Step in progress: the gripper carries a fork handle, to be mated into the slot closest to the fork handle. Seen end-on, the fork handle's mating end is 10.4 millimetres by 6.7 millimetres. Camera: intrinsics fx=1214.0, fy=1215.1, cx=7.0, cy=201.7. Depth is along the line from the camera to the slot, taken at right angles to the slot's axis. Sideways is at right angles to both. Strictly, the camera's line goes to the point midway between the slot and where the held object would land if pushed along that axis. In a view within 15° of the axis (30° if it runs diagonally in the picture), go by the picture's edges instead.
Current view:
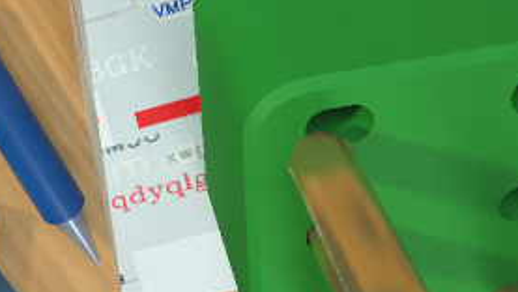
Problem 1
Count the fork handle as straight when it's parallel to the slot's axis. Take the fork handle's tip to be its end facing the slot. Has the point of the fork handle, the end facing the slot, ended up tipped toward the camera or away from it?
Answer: Toward the camera

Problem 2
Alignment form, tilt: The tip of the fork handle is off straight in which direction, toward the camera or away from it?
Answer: The tip is off straight by 2° toward the camera.

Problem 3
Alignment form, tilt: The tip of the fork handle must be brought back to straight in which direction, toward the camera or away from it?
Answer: The tip must be brought back 2° away from the camera.

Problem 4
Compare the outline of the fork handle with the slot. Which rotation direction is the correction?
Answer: Clockwise

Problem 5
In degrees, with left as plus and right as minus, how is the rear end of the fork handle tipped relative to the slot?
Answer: -2°

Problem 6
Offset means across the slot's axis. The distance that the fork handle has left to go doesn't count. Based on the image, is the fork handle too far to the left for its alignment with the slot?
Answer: Yes

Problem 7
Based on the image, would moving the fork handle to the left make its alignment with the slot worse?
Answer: Yes
